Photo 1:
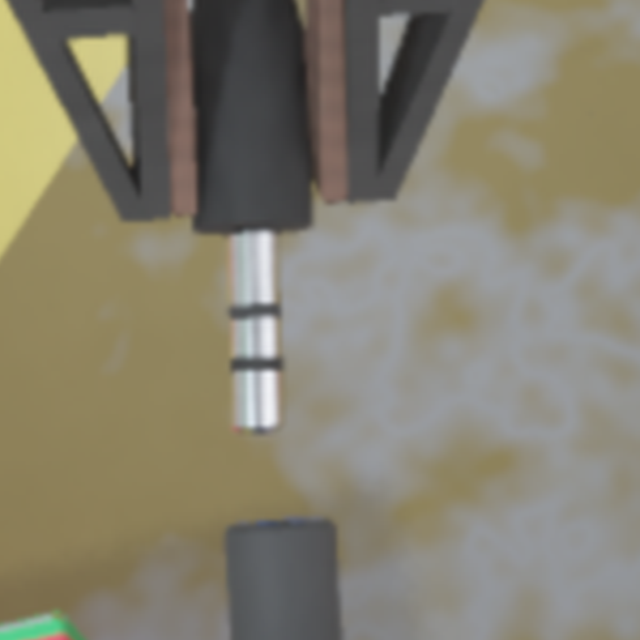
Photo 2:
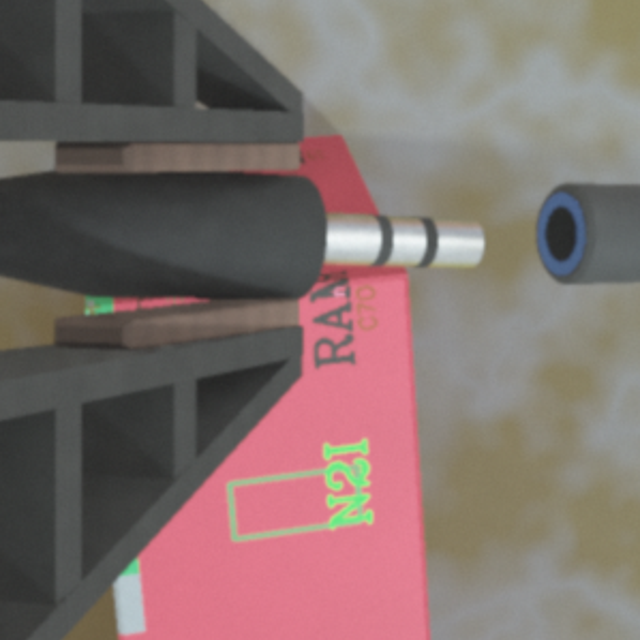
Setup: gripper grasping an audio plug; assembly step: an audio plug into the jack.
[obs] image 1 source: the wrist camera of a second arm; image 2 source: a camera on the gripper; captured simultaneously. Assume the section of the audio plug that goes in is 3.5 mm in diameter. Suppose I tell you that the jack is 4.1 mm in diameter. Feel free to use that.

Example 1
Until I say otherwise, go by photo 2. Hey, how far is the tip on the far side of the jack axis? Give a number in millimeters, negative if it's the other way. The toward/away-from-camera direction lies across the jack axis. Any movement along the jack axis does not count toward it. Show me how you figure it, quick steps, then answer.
Photo 2: tip at (476, 244), jack at (561, 233)
Photo 1: tip at (258, 434), jack at (279, 522)
Let g be the gap along the axis, d the offset away from photo 2's camera, and s the offset downward in photo 2
s ≈ 0.7 mm
In photo 2 it looks 6.0 mm out along the axis: 0.82 g + 0.57 d = 6.0
In photo 1 it looks 6.0 mm out along the axis: 1.0 g + 0.04 d - 0.01 s = 6.0
Solving: g = 5.9 mm, d = 2.0 mm
=> +2.0

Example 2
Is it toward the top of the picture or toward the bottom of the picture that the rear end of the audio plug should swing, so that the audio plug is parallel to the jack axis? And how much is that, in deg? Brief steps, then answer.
Tip at (476, 244)
30 mm back along its center line: (55, 228)
If it were straight, that would be at (54, 248)
The difference has a component of 19.7 px toward the top of the picture
At about 16.35 px/mm, that's 19.7 / 16.35 = 1.2 mm
Its rear end leans asin(1.2 / 30) = 2° that way, so its tip points toward the bottom of the picture
=> 2 degrees down

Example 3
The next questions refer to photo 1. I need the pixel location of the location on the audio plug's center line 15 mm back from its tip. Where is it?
(252, 213)

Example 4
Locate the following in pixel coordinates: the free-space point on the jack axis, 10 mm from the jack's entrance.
(269, 372)

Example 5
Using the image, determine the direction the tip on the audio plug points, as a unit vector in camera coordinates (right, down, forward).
[0.02, 0.97, -0.23]

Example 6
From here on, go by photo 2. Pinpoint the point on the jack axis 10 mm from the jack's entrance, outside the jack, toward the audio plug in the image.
(441, 234)

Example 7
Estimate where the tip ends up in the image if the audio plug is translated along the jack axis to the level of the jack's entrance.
(546, 243)

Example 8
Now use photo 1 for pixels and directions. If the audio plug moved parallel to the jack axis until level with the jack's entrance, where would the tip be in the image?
(264, 522)
